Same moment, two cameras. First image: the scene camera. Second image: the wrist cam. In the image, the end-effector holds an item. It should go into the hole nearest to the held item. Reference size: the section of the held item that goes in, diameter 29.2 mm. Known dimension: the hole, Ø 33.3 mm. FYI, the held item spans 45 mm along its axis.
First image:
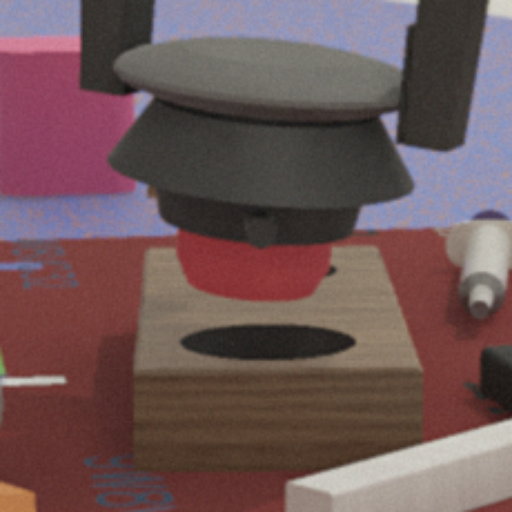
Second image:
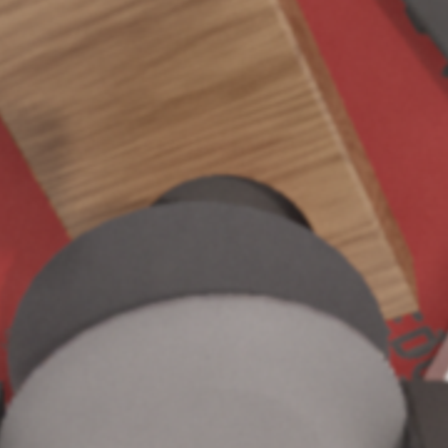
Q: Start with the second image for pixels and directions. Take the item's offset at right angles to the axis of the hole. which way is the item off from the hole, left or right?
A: left
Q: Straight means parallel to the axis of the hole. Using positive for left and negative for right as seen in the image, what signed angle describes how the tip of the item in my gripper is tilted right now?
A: 6°
